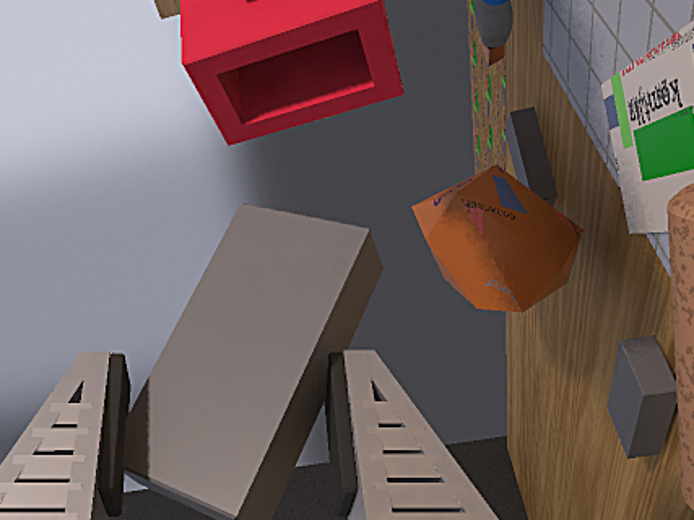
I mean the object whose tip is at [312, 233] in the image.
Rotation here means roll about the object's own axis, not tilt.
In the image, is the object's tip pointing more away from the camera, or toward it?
Away
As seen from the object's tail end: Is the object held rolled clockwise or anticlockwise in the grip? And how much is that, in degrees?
22° anticlockwise
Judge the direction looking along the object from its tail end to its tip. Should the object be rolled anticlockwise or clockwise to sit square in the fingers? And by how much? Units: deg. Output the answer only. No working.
22° clockwise
